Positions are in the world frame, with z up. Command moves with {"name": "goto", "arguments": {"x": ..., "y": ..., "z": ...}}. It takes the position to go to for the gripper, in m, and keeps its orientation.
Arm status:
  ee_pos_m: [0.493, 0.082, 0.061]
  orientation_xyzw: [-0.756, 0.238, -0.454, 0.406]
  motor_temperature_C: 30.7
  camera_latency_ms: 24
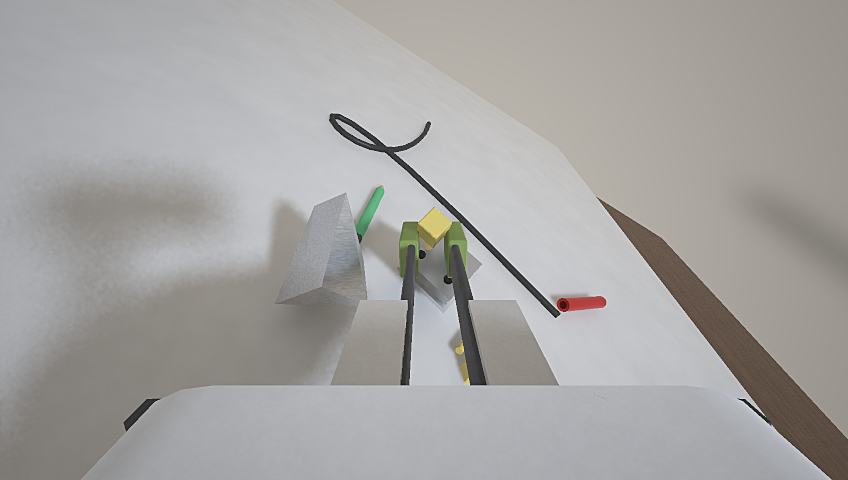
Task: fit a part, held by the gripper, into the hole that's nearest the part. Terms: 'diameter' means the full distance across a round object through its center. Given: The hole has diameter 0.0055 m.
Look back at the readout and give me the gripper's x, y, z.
[0.493, 0.082, 0.061]
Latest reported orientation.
[-0.756, 0.238, -0.454, 0.406]
